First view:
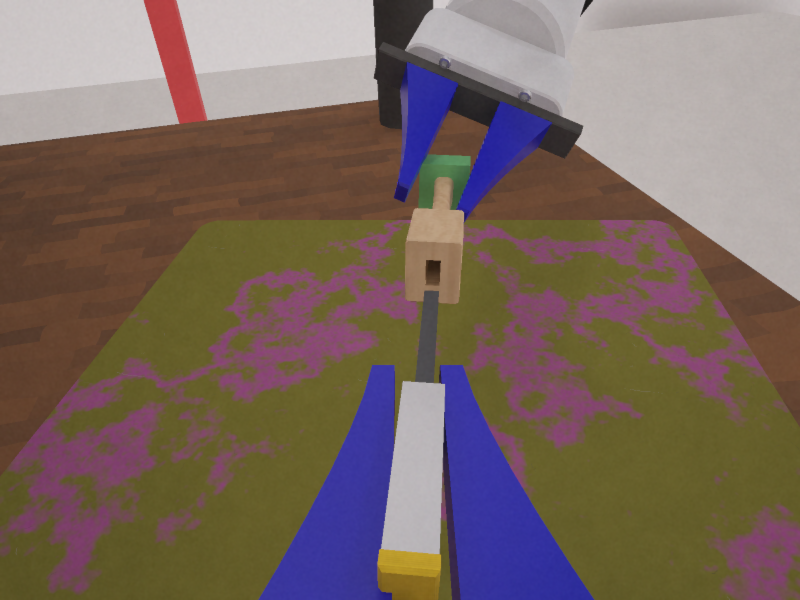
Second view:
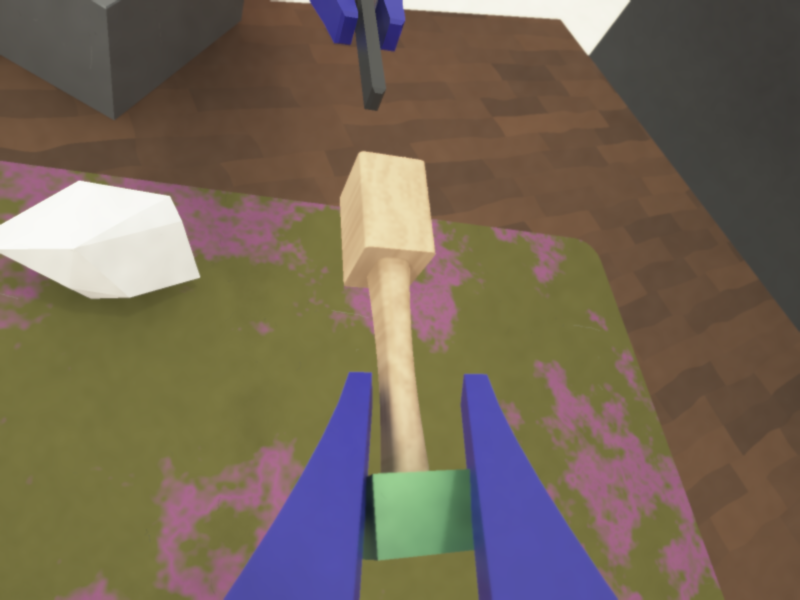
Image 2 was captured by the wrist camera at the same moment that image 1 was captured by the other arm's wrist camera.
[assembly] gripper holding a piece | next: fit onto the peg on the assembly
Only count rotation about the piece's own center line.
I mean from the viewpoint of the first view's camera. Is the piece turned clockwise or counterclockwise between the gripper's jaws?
counterclockwise
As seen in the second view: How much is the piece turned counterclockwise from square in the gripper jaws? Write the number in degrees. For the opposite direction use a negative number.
-19
